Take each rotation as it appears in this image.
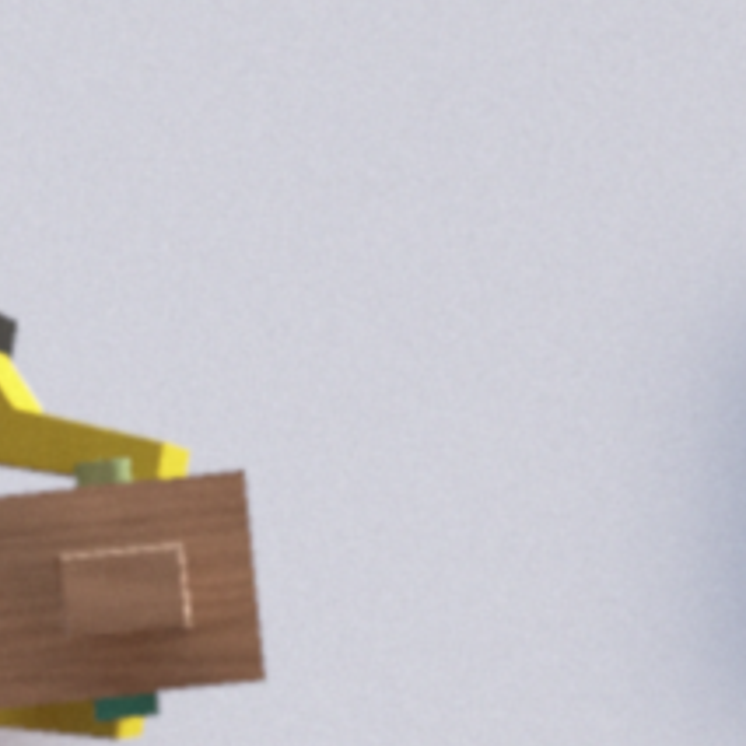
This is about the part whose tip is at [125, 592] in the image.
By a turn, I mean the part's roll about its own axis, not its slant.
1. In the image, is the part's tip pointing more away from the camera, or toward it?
Toward
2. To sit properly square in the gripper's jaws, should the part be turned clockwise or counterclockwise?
Clockwise
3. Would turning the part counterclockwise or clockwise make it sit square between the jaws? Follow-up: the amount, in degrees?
Clockwise, 15°
